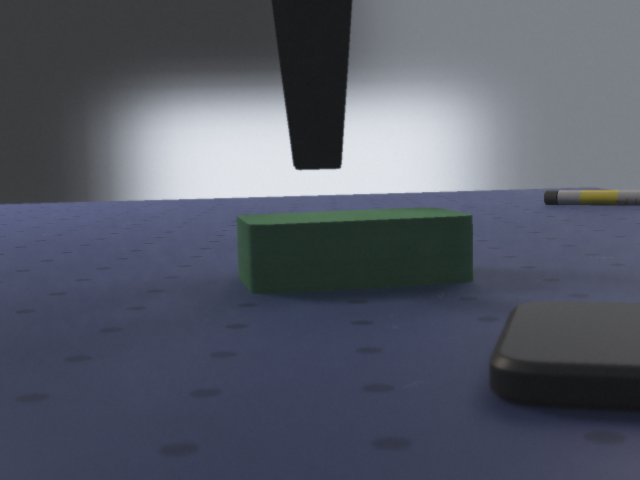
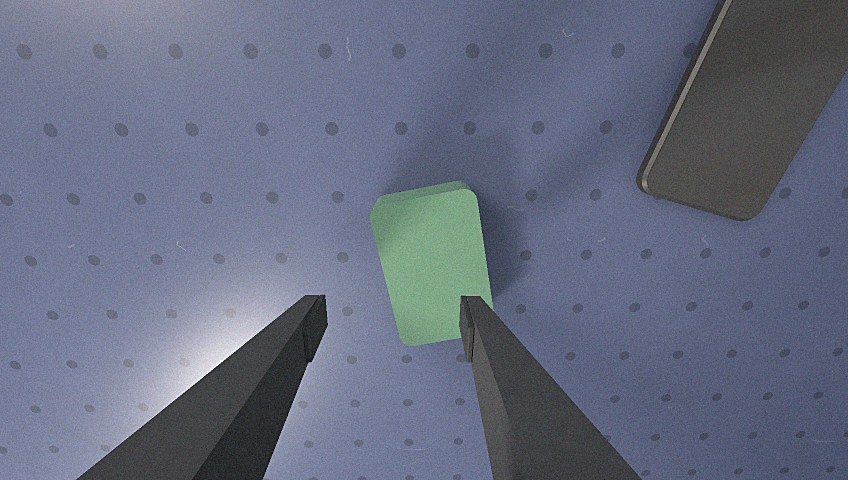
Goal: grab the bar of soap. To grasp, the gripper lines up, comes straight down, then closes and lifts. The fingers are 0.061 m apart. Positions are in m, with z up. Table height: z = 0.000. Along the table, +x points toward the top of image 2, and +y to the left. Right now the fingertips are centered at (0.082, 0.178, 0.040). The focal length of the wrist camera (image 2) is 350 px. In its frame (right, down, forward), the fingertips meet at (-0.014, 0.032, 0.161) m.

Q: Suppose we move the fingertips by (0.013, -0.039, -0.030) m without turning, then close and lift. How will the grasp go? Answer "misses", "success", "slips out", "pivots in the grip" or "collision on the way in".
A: collision on the way in

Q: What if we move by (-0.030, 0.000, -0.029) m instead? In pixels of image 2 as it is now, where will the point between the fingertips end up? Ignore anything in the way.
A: (398, 330)
